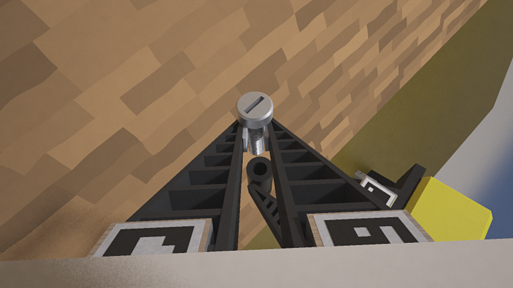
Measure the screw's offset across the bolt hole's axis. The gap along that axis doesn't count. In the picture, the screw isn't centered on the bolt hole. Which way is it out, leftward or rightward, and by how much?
Leftward, 2 mm
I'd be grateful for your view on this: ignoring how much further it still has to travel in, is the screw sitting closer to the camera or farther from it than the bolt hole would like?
farther
